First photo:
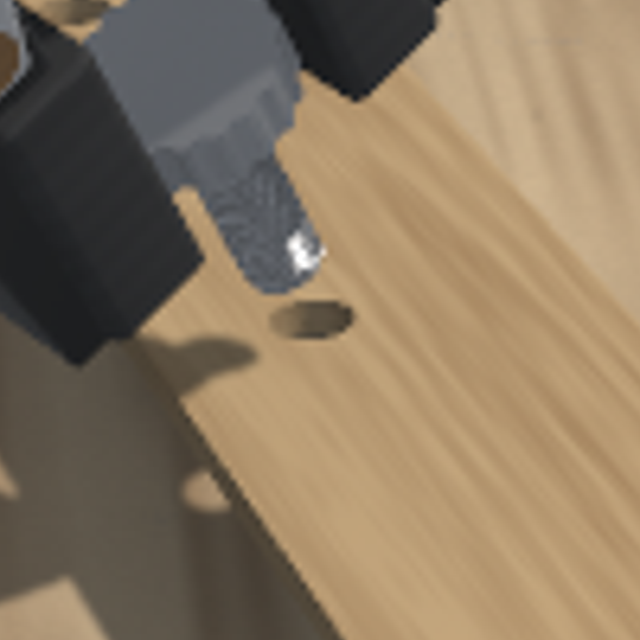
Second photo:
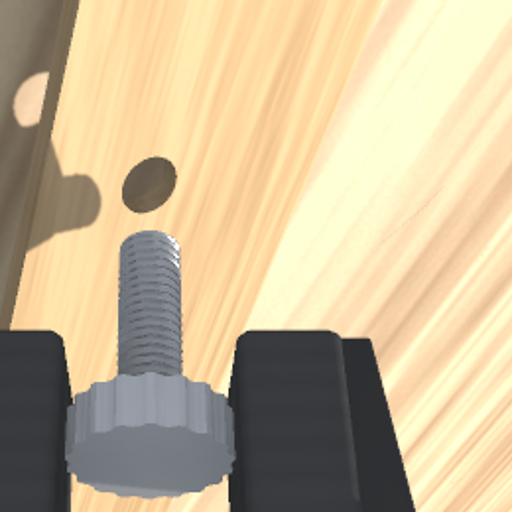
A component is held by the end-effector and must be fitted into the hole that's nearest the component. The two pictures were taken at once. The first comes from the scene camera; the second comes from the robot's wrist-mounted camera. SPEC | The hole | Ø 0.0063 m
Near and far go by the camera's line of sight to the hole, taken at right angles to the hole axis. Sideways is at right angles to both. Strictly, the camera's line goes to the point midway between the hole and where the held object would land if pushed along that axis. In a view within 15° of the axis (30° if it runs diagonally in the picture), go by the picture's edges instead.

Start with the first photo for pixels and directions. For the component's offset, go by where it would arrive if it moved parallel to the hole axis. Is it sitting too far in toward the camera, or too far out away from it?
Too far in toward the camera

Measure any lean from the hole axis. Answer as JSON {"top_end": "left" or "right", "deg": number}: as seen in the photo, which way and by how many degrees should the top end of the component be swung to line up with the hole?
{"top_end": "right", "deg": 14}

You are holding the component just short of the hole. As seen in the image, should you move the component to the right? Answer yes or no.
Yes

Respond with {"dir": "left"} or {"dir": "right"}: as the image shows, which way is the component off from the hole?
{"dir": "left"}

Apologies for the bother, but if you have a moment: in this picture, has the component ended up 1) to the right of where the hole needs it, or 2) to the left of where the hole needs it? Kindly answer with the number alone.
2

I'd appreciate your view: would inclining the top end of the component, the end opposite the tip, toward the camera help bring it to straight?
No
